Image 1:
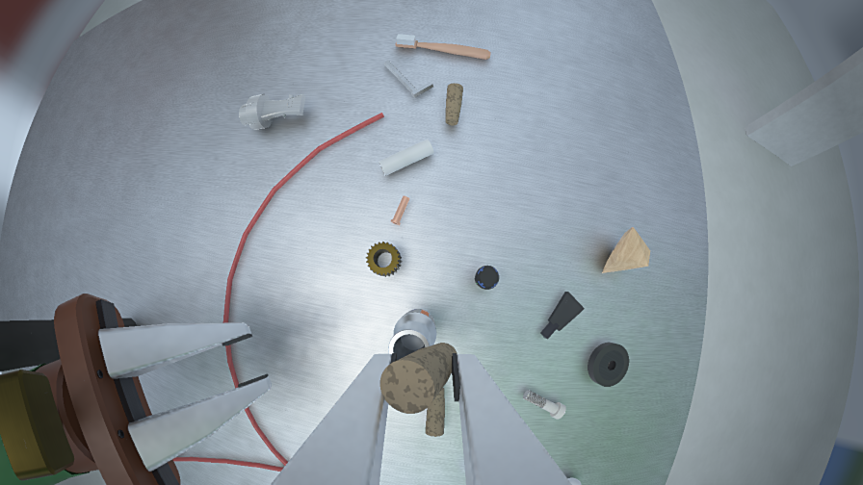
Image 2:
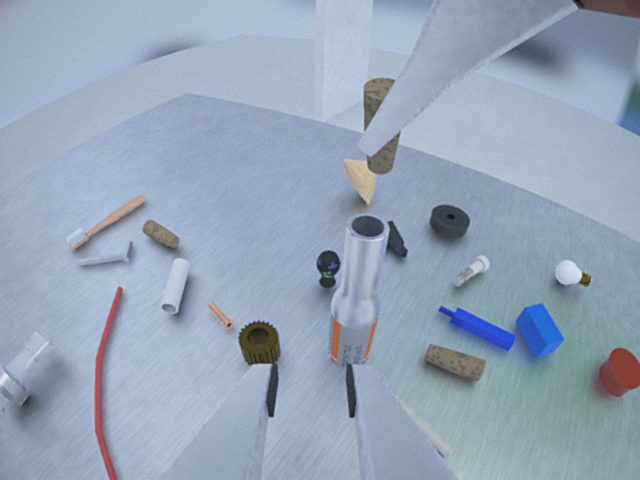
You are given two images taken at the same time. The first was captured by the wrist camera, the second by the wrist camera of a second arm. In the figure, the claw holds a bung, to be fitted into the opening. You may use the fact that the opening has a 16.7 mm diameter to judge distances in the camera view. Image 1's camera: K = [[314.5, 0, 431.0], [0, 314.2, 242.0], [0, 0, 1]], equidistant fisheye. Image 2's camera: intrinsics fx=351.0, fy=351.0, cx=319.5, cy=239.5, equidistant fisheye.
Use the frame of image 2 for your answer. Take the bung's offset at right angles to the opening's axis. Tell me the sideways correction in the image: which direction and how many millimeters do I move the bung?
Left, 1.8 mm
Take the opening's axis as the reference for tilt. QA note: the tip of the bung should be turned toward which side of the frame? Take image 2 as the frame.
Left
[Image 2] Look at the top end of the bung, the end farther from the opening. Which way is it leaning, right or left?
Left
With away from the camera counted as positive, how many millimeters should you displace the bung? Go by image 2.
-16.3 mm
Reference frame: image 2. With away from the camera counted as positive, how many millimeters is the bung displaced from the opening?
16.3 mm
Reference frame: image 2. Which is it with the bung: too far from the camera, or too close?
Too far from the camera, 16.3 mm.
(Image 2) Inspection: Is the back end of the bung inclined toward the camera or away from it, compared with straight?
The back end is inclined 16° toward the camera.
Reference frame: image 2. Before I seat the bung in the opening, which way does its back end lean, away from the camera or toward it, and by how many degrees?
Toward the camera, by 16 degrees.
